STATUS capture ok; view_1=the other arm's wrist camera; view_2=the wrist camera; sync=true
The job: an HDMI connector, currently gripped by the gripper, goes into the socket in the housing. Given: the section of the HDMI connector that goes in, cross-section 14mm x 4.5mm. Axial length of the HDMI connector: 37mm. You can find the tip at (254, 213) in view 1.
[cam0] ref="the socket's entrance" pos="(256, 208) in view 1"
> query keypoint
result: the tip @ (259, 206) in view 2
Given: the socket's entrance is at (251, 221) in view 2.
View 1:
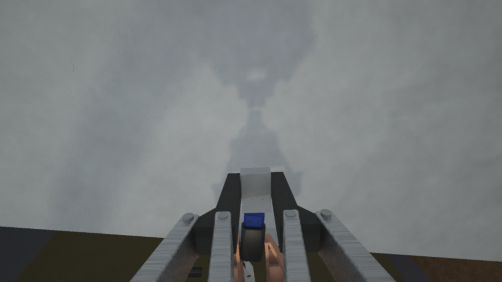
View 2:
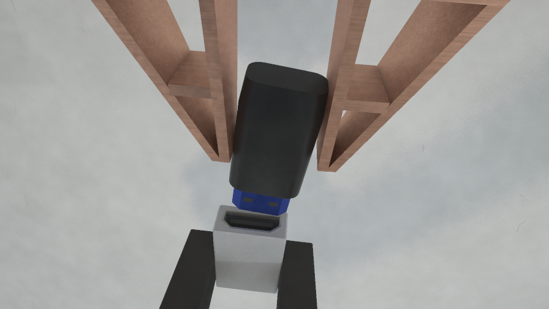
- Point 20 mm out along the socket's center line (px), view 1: (257, 233)
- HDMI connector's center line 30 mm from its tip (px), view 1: (251, 249)
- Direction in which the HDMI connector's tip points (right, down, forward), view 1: [0.06, -0.95, -0.30]
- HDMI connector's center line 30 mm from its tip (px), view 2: (281, 107)
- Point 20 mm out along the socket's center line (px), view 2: (255, 164)
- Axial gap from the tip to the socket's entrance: 5 mm
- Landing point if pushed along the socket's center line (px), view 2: (258, 218)
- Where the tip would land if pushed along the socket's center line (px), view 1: (254, 207)
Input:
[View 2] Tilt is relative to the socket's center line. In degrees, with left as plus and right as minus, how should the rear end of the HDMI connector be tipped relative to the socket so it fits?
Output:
+5.3°
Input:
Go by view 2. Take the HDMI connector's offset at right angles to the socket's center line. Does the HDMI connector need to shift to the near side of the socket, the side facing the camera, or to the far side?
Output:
near
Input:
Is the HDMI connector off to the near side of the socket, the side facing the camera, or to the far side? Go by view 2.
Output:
far
